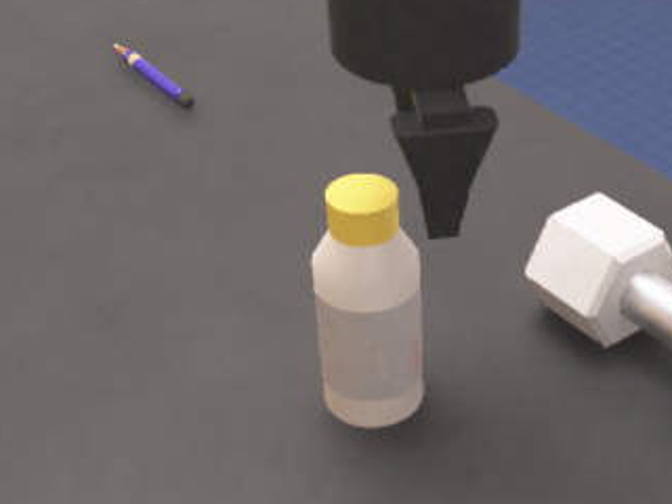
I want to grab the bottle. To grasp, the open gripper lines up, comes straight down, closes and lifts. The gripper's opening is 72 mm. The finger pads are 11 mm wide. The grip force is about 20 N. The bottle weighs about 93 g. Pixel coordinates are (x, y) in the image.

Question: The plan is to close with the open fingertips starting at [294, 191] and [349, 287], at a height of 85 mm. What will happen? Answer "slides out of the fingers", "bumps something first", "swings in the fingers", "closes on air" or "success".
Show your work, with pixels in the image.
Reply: Way in: clear.
The fingers overlap it by 20 mm from their tips.
They meet a corner or a slope.
That's too steep for friction to hold.
Answer: slides out of the fingers
